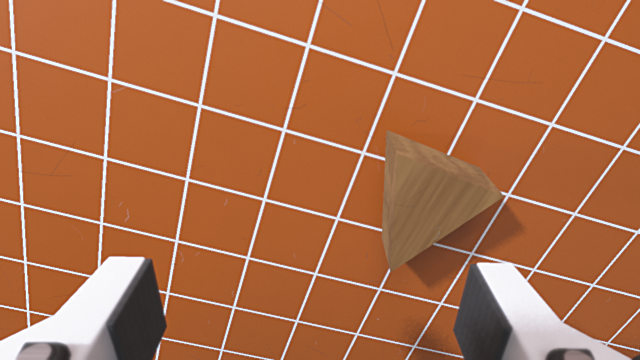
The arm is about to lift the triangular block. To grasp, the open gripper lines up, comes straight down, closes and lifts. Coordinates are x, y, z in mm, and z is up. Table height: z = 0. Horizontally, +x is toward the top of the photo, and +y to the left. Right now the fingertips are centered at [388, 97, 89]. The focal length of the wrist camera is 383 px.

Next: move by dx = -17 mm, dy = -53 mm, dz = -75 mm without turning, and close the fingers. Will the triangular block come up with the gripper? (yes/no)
yes
